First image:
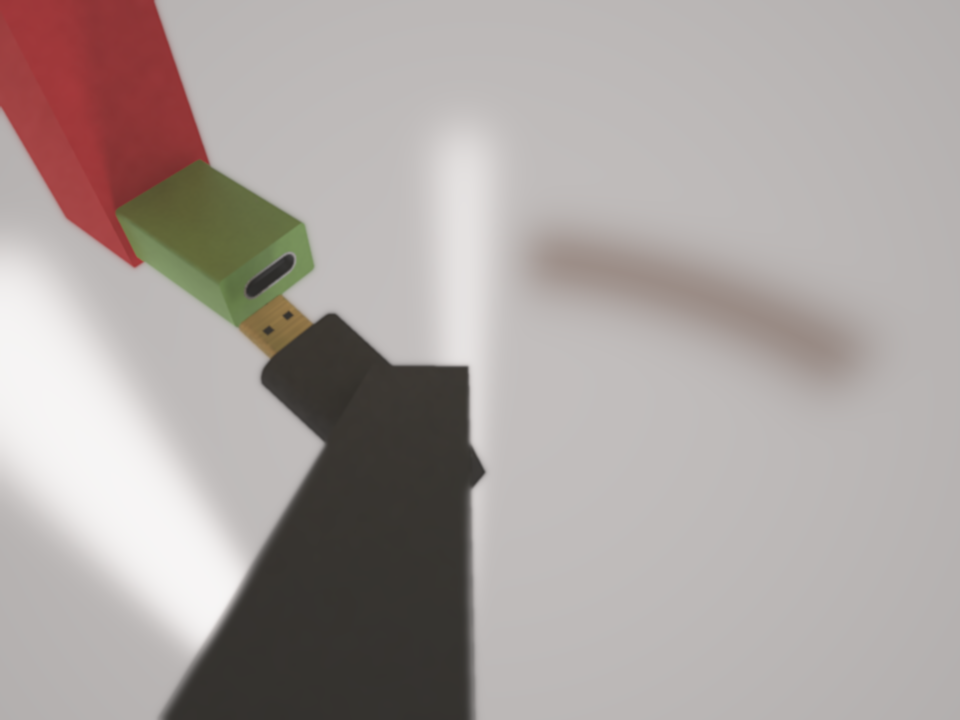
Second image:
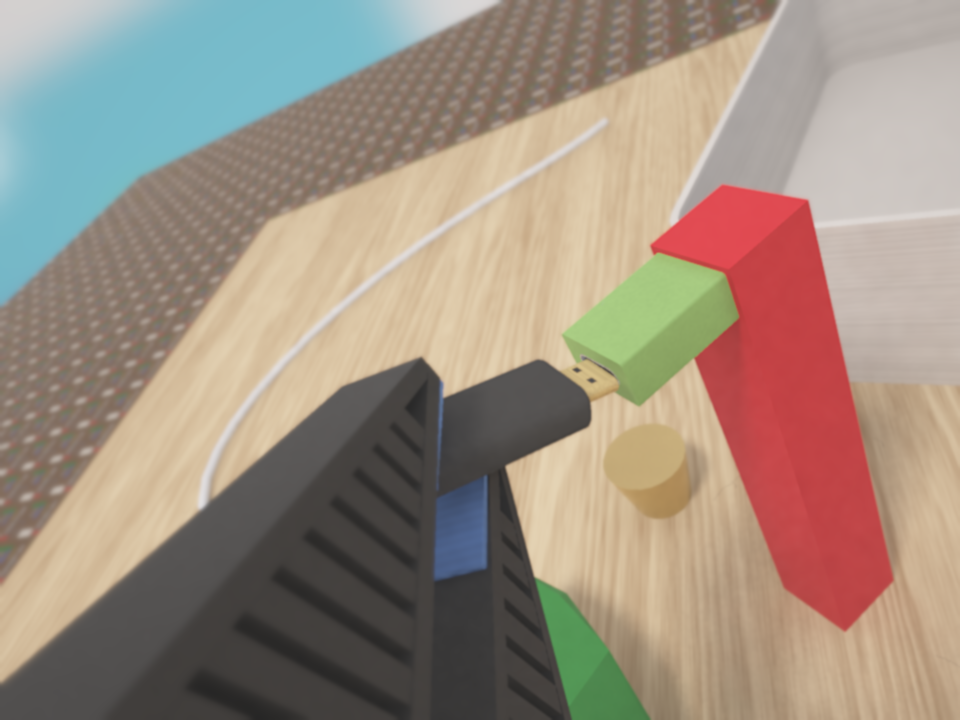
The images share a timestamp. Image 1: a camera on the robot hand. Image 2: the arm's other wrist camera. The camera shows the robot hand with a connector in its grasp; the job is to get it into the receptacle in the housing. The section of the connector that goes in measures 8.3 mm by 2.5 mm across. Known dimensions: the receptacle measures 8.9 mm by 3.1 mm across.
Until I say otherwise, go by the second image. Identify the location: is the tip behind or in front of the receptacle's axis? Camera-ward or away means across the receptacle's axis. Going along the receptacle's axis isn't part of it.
in front

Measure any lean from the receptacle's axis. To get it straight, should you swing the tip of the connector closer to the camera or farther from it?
closer

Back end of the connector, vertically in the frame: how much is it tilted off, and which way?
15°, up

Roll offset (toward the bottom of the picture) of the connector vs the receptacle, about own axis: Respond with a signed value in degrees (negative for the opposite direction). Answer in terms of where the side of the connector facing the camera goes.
5

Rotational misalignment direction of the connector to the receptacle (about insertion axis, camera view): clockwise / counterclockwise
clockwise

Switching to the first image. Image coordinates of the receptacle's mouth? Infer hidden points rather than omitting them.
(270, 275)

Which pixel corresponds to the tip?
(260, 311)

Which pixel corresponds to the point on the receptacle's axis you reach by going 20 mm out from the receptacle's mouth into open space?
(376, 345)

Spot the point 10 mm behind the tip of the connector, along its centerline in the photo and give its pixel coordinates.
(312, 359)

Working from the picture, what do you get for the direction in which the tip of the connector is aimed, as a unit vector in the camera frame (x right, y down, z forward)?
[-0.74, -0.67, 0.05]

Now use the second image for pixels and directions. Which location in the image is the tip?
(602, 374)

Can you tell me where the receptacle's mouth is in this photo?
(599, 369)

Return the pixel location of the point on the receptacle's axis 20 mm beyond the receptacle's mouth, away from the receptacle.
(504, 451)

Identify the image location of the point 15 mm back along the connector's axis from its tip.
(518, 411)

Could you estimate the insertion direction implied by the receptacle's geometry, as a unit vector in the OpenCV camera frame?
[0.76, -0.63, 0.19]

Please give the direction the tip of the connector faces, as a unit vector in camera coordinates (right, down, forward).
[0.86, -0.34, 0.37]

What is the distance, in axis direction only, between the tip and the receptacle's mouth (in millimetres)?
1.7

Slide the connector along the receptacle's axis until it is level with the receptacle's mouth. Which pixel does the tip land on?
(610, 367)

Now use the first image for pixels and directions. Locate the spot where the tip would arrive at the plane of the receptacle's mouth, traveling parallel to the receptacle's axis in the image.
(251, 305)
